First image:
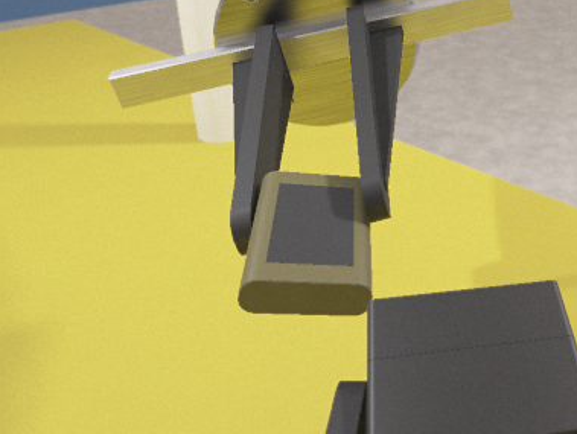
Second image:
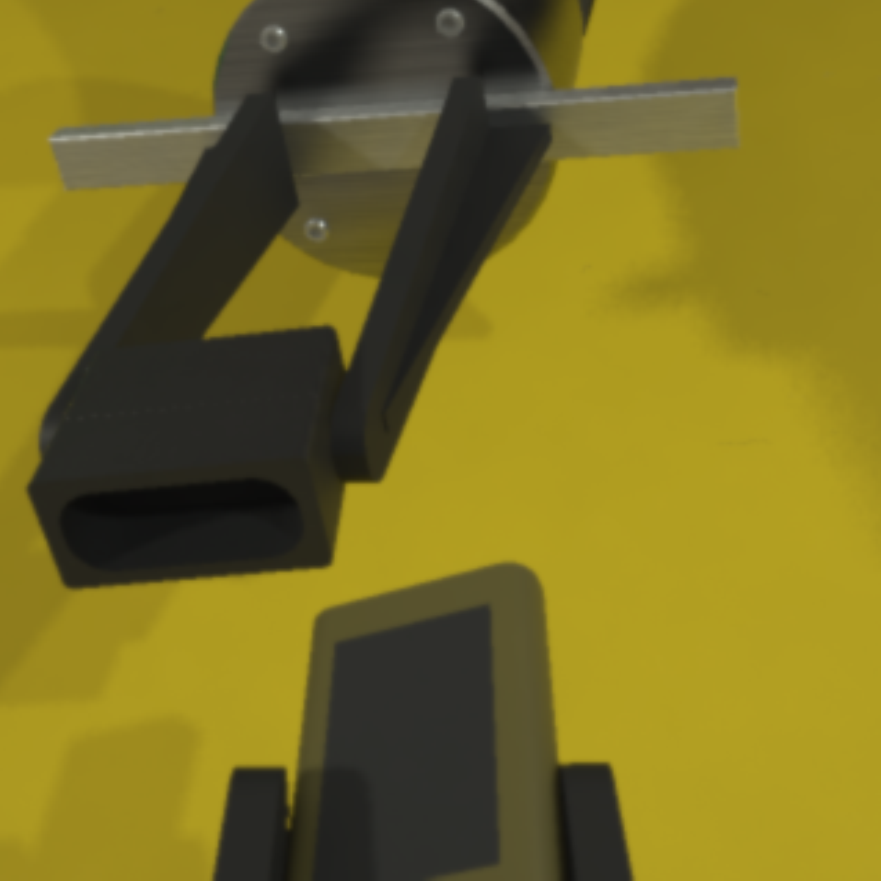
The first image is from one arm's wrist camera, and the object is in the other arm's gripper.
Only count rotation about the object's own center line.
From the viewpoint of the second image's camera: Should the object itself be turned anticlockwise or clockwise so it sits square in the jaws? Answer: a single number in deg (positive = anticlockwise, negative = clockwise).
-21.1
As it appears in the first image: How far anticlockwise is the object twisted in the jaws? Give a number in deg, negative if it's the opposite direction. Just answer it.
-21.1
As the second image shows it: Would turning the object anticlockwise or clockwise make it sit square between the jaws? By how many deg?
clockwise, 21.1 degrees
